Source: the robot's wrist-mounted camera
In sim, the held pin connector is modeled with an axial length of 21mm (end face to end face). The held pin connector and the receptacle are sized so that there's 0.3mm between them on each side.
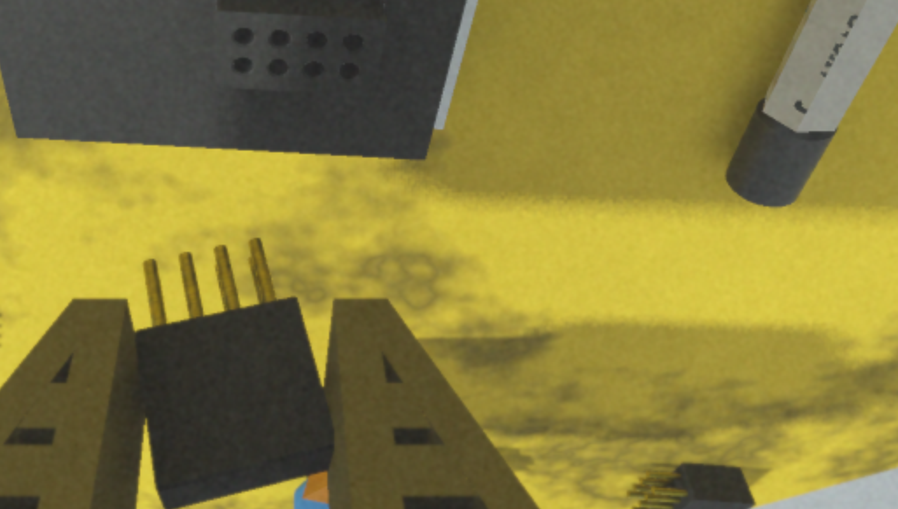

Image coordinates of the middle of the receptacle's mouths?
(297,55)
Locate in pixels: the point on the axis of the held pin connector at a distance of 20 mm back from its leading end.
(246,467)
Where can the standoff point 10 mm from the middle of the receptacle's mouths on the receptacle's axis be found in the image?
(296,123)
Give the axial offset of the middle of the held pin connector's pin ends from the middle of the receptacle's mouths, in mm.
12.1 mm
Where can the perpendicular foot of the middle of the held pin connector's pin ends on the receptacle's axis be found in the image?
(296,140)
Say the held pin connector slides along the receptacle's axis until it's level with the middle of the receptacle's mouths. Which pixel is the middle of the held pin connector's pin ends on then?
(214,174)
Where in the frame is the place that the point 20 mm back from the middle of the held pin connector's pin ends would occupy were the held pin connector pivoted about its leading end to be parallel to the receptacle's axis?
(179,458)
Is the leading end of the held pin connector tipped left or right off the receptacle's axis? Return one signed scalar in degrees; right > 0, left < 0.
-16
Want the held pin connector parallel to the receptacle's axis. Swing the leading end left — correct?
no
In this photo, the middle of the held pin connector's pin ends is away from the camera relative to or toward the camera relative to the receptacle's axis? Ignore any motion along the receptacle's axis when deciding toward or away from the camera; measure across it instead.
away
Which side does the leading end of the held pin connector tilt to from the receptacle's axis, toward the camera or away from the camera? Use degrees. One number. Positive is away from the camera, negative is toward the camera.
-10
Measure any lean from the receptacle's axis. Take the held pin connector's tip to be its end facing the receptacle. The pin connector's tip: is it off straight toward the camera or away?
Toward, by 10°.
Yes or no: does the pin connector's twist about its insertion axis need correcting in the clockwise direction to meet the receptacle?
Yes
